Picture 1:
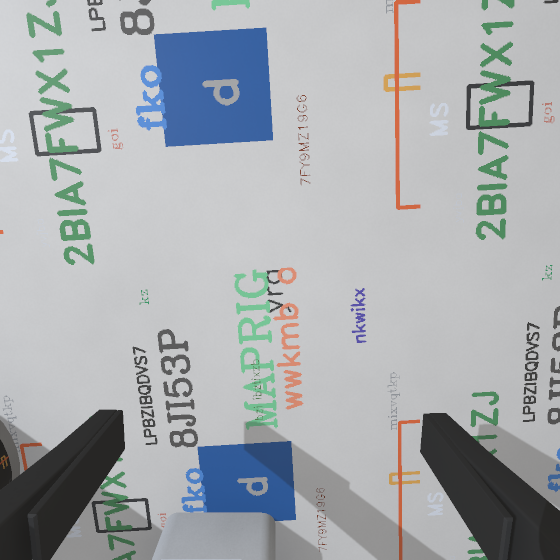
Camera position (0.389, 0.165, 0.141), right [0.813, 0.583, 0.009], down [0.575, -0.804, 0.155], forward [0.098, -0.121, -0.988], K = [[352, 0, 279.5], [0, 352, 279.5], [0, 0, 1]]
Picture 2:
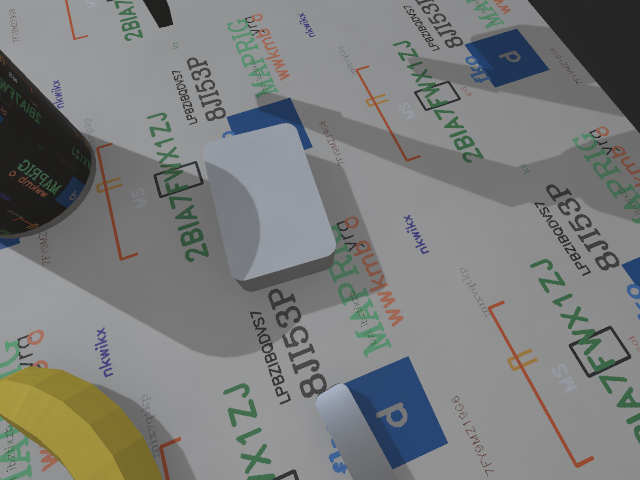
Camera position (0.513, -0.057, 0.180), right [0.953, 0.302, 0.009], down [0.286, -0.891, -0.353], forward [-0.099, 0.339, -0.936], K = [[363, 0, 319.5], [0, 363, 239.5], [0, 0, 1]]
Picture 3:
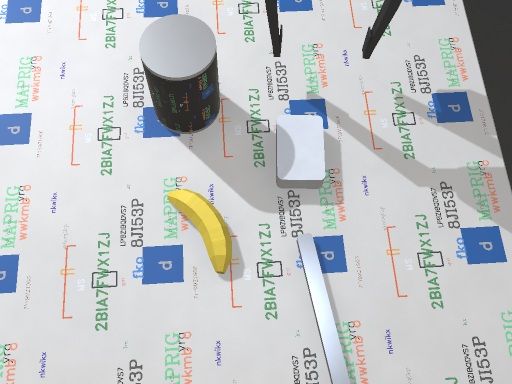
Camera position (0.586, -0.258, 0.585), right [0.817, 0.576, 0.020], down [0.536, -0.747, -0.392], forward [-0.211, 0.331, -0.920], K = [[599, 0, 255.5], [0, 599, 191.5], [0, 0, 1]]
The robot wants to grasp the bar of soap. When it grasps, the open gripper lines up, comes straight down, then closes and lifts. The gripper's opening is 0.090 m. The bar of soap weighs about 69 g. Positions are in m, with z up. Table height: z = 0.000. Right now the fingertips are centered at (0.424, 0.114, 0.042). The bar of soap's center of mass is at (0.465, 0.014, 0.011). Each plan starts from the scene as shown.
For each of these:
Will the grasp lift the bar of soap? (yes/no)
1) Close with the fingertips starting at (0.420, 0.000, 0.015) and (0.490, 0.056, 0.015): yes
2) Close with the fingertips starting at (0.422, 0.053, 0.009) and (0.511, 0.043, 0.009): no
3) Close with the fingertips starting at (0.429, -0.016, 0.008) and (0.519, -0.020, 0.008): no
